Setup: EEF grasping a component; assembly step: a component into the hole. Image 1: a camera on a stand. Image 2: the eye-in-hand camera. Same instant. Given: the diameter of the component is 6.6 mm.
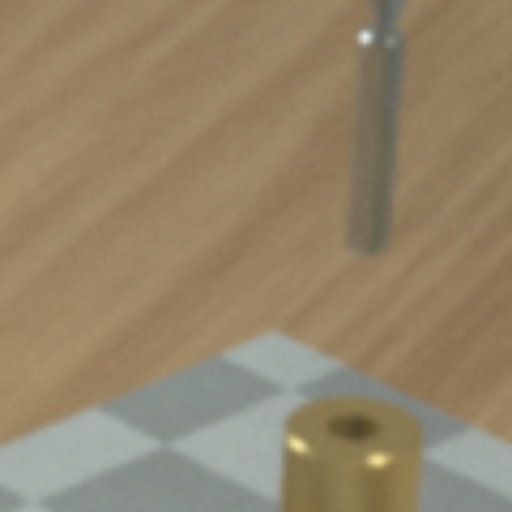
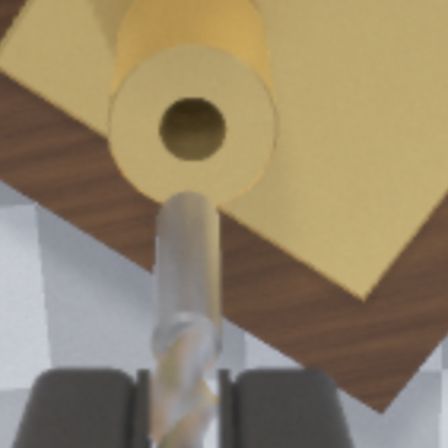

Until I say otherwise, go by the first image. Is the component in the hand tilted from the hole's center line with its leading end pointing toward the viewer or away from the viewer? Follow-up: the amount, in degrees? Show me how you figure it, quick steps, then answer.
Leading end at [366, 247]
30 mm back along its center line: [381, 48]
If it were straight, that would be at [380, 48]
The difference has a component of 0.3 px away from the viewer
At about 2.8 px/mm, that's 0.3 / 2.8 = 0.1 mm
Its rear end leans asin(0.1 / 30) = 0° that way
Answer: 0°
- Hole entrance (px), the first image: [353, 427]
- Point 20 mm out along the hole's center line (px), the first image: [361, 303]
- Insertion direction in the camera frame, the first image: [-0.02, 0.83, 0.56]
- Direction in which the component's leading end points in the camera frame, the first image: [-0.03, 0.83, 0.55]
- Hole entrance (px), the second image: [192, 129]
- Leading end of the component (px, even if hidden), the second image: [188, 218]
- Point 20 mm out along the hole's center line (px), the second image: [193, 188]
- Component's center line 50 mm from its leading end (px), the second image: [185, 436]
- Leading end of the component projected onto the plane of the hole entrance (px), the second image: [188, 131]
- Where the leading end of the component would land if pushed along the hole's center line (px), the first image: [354, 425]
